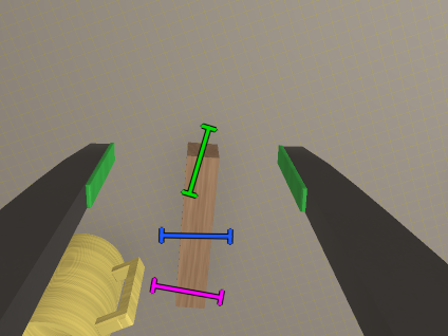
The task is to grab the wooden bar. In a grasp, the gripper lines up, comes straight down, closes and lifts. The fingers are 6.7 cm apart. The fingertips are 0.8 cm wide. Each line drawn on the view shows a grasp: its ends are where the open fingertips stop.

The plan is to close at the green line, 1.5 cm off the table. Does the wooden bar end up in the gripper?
No.
